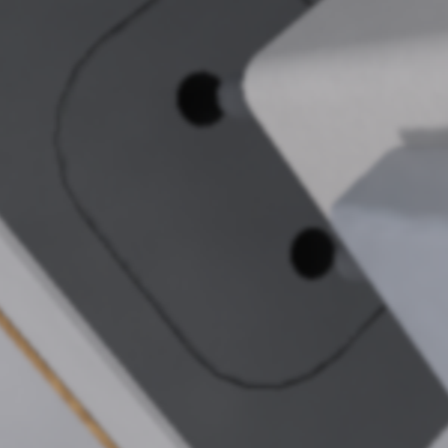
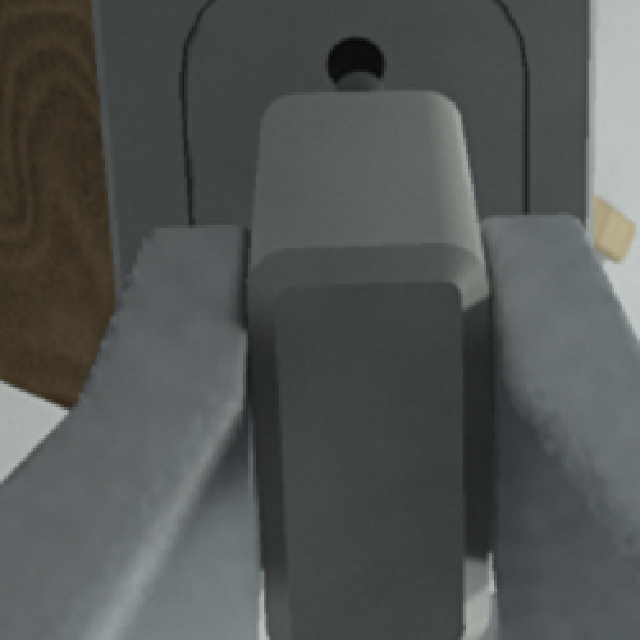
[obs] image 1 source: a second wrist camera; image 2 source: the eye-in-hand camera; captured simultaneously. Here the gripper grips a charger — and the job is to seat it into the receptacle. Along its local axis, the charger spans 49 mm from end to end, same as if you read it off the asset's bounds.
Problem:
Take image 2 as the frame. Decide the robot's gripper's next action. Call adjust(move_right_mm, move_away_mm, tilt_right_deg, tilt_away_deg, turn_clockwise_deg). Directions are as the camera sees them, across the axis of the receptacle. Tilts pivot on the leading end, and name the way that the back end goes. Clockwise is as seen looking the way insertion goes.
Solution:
adjust(-0.2, -0.1, 0, 0, 0)
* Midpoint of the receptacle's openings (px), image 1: (259, 178)
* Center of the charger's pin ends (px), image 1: (296, 179)
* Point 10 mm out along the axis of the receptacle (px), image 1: (313, 178)
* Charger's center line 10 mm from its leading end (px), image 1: (355, 179)
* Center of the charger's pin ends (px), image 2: (362, 193)
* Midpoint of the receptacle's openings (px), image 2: (358, 162)
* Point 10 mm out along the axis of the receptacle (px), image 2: (360, 203)
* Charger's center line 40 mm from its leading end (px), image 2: (371, 408)
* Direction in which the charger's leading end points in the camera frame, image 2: [-0.13, -0.39, 0.91]
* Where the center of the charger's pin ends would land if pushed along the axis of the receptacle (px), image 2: (361, 162)
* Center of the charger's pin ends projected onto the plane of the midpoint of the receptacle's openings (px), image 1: (257, 179)
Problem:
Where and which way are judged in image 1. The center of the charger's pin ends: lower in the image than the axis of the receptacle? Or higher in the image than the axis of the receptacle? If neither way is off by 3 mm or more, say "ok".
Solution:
ok
